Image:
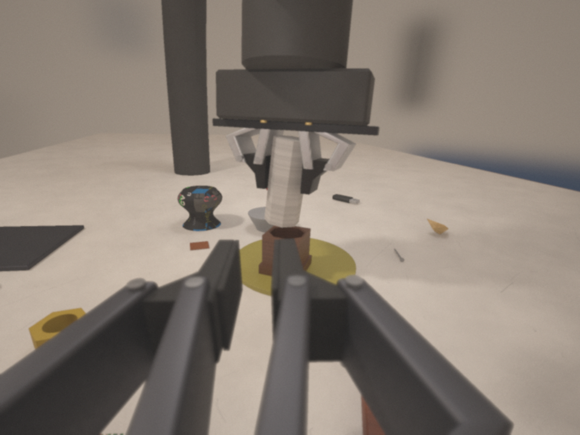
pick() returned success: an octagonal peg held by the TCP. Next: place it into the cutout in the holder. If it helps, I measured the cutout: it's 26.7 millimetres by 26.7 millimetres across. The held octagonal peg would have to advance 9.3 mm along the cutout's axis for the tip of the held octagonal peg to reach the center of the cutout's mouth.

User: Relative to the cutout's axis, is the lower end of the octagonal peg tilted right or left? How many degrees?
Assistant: 6 degrees left

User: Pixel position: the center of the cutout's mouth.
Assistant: (287, 231)

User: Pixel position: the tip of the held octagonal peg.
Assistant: (281, 220)

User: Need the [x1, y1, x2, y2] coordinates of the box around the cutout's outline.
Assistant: [270, 225, 304, 238]

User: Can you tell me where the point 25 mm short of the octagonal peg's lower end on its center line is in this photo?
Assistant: (285, 191)

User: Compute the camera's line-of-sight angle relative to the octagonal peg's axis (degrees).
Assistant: 67

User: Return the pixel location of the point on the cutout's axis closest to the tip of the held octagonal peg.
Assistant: (287, 221)
